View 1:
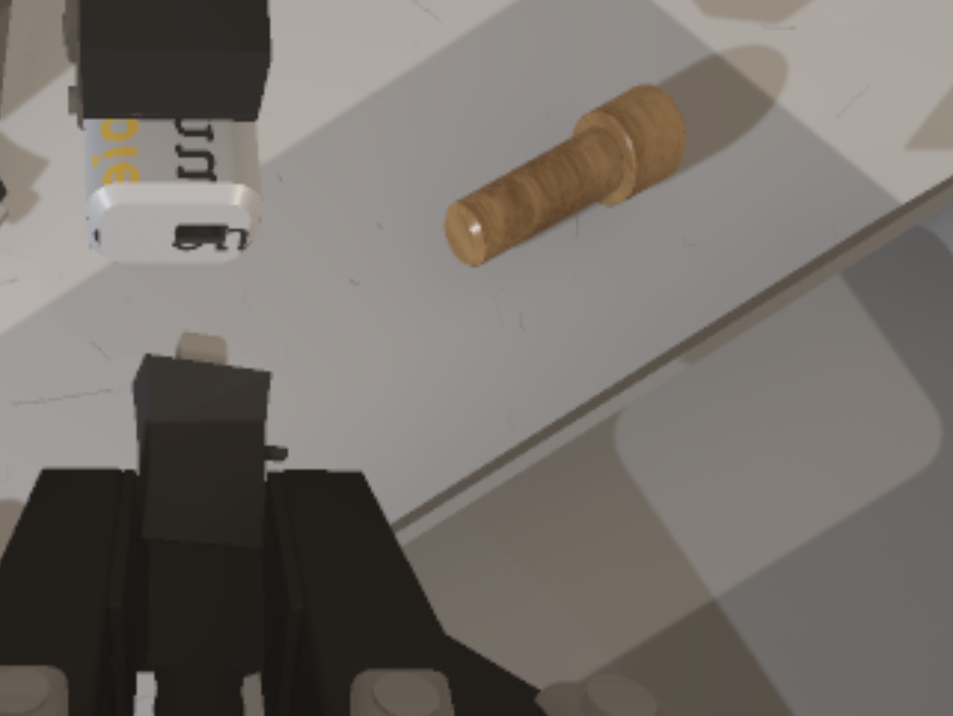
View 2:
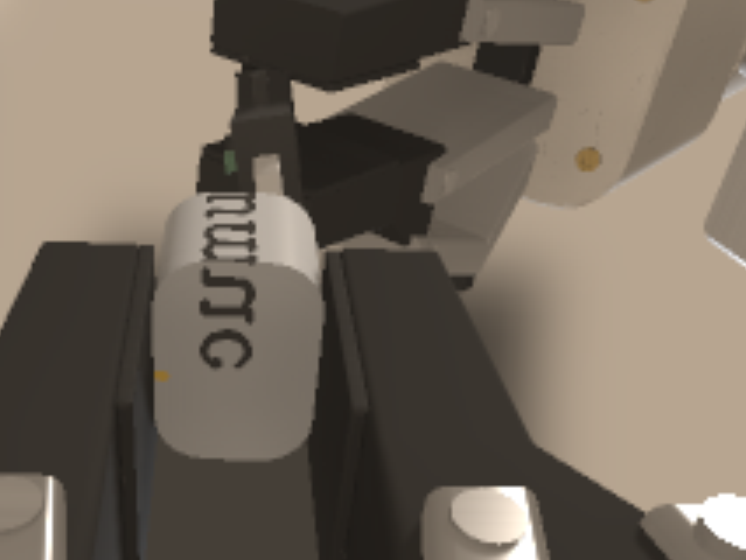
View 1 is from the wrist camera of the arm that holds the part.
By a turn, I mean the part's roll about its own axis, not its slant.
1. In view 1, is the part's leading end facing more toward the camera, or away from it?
away

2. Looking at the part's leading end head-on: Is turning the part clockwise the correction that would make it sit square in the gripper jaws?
yes

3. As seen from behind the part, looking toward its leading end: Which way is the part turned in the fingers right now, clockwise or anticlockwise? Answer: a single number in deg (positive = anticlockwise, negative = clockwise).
-15.0

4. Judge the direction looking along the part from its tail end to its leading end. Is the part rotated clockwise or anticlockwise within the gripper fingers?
clockwise
